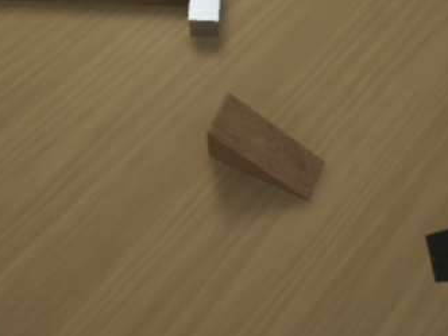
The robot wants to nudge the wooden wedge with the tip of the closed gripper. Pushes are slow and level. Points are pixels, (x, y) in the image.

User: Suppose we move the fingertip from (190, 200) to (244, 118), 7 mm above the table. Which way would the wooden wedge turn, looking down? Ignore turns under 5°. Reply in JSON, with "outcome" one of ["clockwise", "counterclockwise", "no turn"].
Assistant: {"outcome": "clockwise"}
